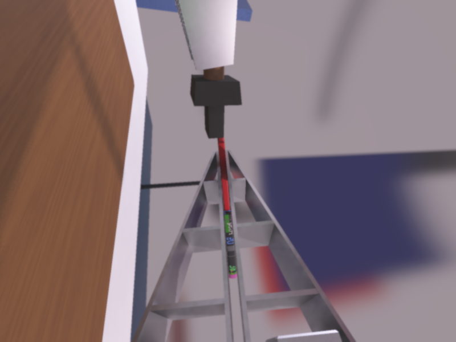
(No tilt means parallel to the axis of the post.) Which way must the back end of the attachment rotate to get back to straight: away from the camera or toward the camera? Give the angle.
Toward the camera, 6.1°
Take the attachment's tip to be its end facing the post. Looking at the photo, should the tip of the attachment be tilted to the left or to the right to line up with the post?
To the right.
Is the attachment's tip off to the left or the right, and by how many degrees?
The left, 5.7°
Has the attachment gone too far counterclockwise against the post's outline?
Yes
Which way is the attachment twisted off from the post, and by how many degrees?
Counterclockwise, 9.1°
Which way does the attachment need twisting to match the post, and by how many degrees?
Clockwise, 9.1°
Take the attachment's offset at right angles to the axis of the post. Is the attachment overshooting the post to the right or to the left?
left
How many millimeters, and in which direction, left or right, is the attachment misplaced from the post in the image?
3.6 mm, left
